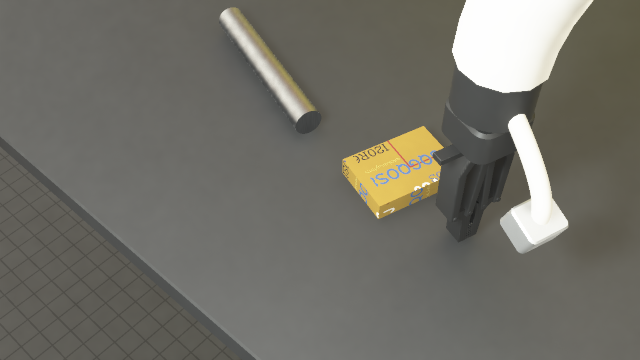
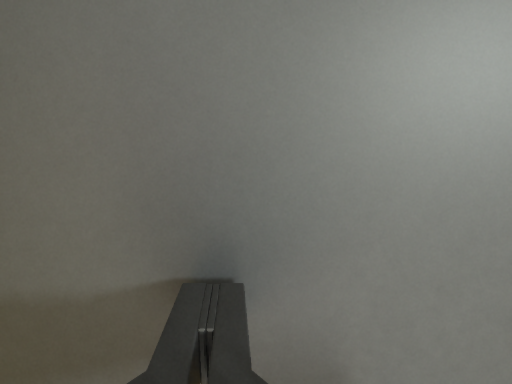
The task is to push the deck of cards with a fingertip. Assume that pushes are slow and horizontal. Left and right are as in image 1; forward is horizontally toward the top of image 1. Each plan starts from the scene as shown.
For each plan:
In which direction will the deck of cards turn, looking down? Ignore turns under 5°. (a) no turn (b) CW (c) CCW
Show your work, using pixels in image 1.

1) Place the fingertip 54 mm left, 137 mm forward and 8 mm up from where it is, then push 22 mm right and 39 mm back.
Center of mass: (401, 170)
Path: (391, 117) to (416, 145)
Looking along the push, its line passes 29 mm left of the center of mass.
Pushing on the left turns it clockwise.
Answer: b

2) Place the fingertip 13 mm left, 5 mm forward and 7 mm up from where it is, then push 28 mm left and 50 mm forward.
Center of mass: (401, 170)
Path: (446, 222) to (410, 179)
The line of the push goes through the center of mass.
That leaves almost no lever to turn it.
Answer: a

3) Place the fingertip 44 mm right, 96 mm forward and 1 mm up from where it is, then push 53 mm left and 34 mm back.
Center of mass: (401, 170)
Path: (493, 151) to (442, 178)
Looking along the push, its line passes 26 mm left of the center of mass.
Pushing on the left turns it clockwise.
Answer: b

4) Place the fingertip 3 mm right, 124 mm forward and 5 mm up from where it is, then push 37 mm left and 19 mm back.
Center of mass: (401, 170)
Path: (448, 128) to (413, 142)
Looking along the push, its line passes 27 mm right of the center of mass.
Pushing on the right turns it counterclockwise.
Answer: c

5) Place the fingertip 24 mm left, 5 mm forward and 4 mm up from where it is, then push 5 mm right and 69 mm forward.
Center of mass: (401, 170)
Path: (434, 223) to (432, 166)
Looking along the push, its line passes 29 mm right of the center of mass.
Pushing on the right turns it counterclockwise.
Answer: c

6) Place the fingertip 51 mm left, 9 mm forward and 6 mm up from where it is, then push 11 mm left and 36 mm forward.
Center of mass: (401, 170)
Path: (403, 218) to (388, 188)
Looking along the push, its line passes 20 mm left of the center of mass.
Pushing on the left turns it clockwise.
Answer: b
